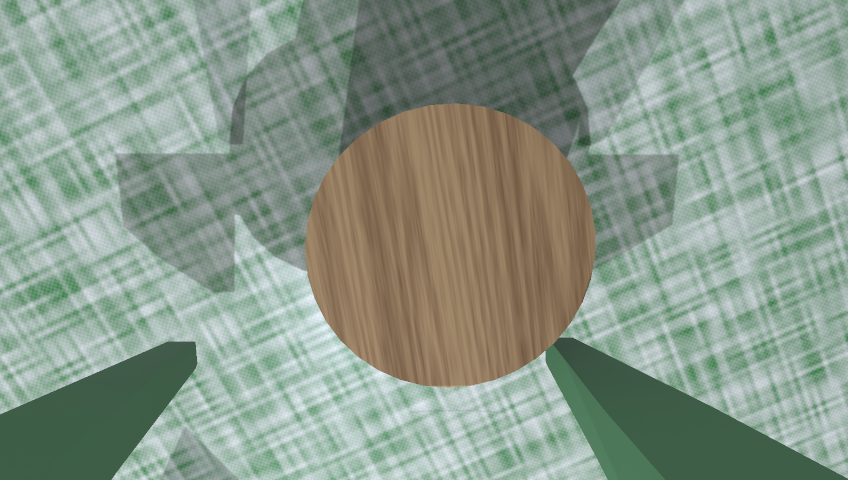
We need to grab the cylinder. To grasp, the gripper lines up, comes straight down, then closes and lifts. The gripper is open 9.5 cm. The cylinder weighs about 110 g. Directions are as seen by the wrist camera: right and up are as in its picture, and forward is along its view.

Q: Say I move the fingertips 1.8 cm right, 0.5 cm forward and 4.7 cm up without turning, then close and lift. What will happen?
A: It's held firmly, and lifts cleanly.
